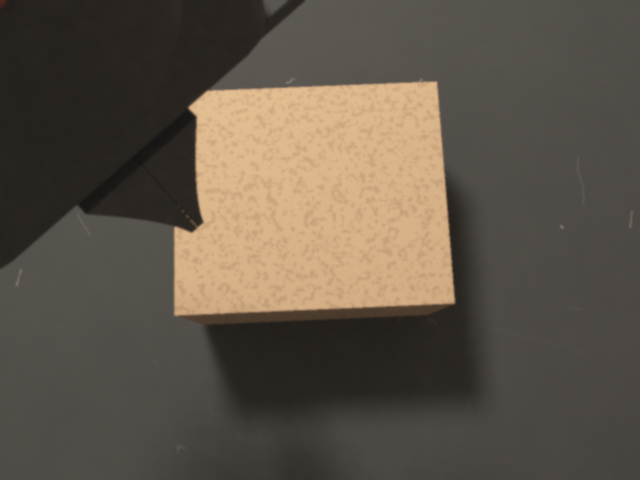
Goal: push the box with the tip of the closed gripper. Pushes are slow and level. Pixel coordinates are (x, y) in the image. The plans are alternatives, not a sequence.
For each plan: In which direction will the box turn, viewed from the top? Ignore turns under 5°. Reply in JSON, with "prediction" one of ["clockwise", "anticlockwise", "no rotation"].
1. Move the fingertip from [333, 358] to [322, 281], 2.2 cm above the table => {"prediction": "no rotation"}
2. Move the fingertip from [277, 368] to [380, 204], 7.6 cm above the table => {"prediction": "anticlockwise"}
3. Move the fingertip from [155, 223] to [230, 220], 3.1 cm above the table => {"prediction": "no rotation"}
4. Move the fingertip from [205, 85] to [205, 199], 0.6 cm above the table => {"prediction": "anticlockwise"}
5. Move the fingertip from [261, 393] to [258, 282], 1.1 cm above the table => {"prediction": "clockwise"}
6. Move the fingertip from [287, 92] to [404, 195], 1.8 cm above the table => {"prediction": "clockwise"}
